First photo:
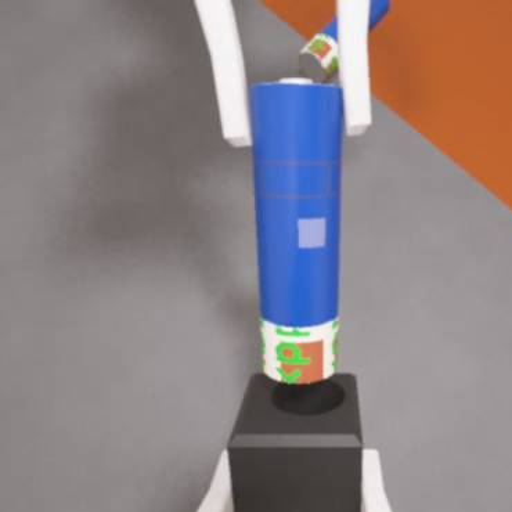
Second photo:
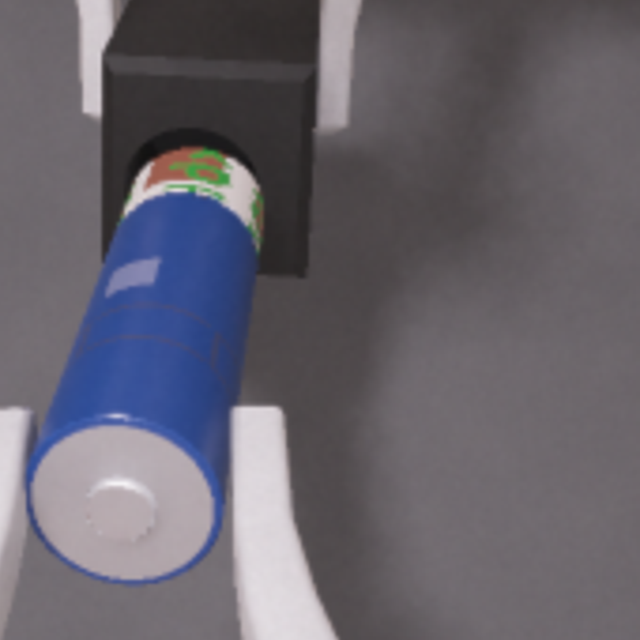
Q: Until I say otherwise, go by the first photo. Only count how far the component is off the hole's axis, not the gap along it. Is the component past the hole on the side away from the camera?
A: No
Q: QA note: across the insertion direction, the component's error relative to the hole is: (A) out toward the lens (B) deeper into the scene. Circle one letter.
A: A
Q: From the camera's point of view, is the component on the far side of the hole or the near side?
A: The near side
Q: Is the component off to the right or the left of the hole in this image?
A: The left
